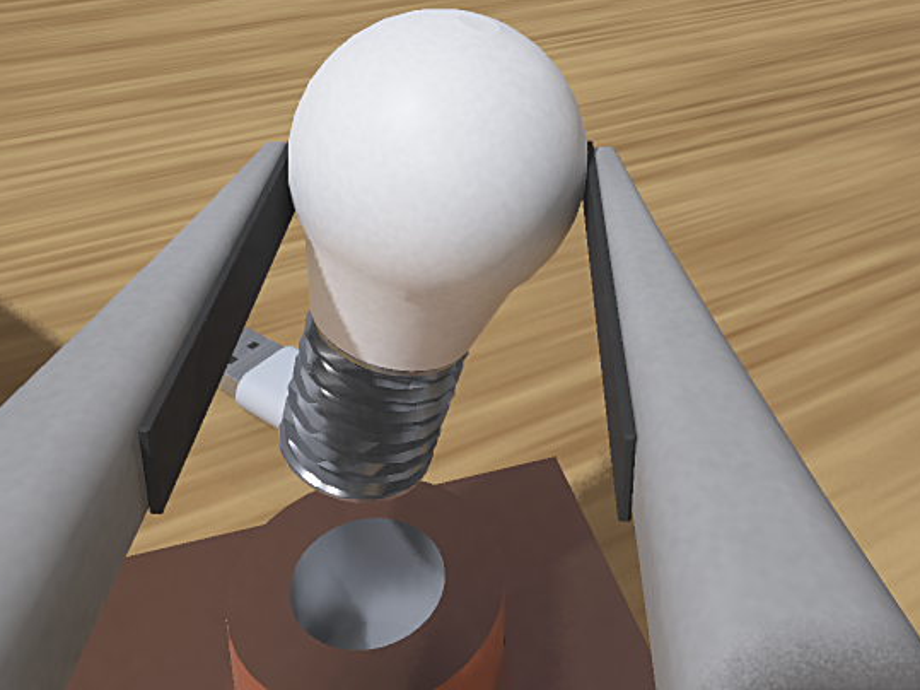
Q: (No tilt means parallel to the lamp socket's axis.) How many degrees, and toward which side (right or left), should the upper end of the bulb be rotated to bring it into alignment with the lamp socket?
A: 15° to the left
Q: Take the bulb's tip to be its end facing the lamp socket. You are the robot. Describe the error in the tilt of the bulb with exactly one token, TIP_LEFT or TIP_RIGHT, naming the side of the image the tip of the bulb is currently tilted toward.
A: TIP_LEFT
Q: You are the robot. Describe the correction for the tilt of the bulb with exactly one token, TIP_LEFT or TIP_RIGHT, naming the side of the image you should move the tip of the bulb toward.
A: TIP_RIGHT
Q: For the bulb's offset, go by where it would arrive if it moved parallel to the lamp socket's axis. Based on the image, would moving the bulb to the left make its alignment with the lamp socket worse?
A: Yes
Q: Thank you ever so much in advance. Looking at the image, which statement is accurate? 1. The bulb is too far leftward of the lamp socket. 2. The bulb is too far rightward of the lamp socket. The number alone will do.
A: 1
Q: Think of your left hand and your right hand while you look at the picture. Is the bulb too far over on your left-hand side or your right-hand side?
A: It's too far over on the left-hand side.
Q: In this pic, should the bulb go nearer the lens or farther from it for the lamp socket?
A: Farther
